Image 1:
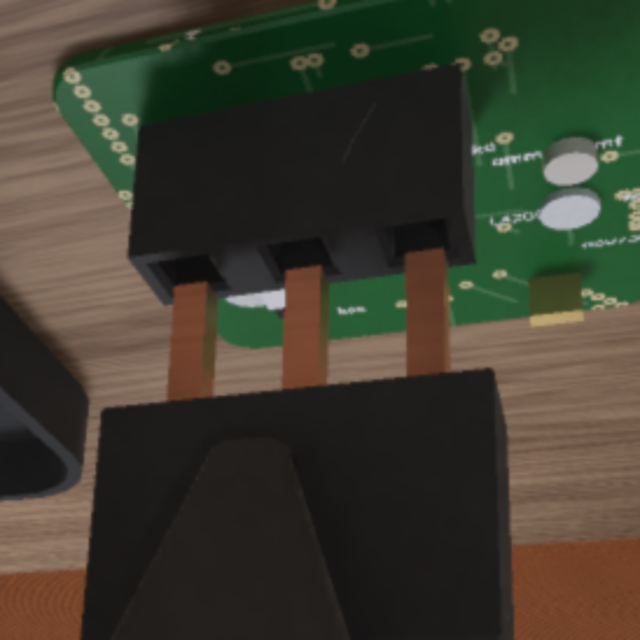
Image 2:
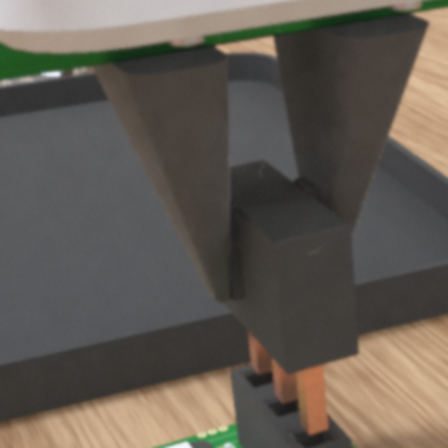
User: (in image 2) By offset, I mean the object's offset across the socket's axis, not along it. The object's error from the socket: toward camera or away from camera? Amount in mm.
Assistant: Toward camera, 1 mm.

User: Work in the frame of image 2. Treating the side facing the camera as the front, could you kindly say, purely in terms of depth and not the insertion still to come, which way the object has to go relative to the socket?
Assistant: Toward the back

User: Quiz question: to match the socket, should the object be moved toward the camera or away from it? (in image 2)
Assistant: Away from it
